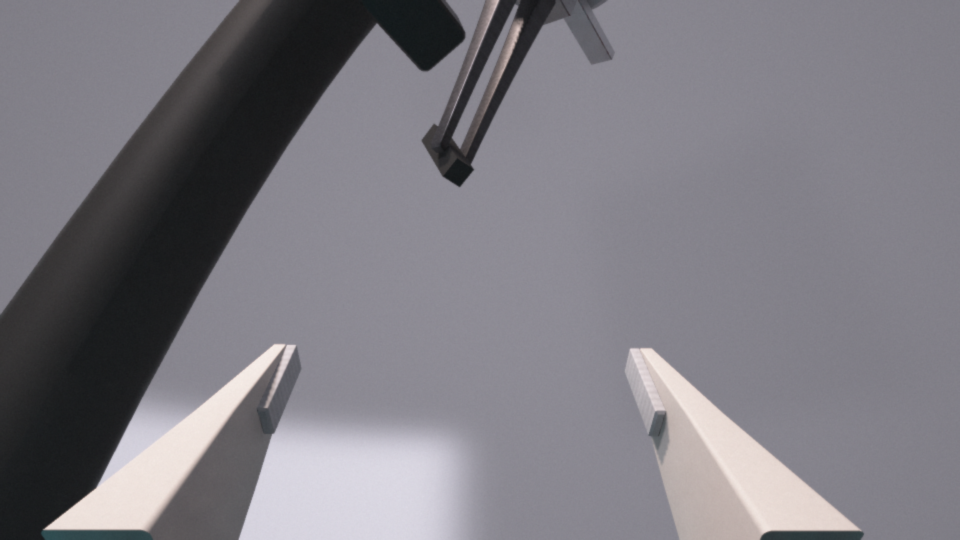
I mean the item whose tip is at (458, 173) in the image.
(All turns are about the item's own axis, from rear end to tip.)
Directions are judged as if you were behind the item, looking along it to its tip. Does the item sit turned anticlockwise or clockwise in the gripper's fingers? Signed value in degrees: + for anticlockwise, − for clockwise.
-9
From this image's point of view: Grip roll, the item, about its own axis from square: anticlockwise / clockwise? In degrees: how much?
anticlockwise, 9°
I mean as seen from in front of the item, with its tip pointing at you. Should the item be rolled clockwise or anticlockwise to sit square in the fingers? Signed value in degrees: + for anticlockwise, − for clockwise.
-9
